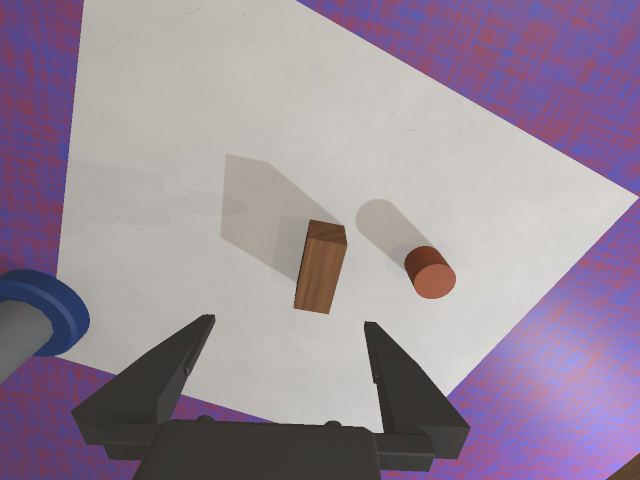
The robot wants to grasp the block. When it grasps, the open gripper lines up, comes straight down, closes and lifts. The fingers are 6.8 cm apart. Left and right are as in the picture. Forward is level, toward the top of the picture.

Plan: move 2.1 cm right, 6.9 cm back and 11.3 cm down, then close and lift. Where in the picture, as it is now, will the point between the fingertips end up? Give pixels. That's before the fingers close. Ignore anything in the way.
[329, 296]

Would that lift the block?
No

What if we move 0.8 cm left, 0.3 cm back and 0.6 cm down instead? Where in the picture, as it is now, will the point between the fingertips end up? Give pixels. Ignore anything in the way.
[275, 317]

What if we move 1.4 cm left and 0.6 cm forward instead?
[258, 310]
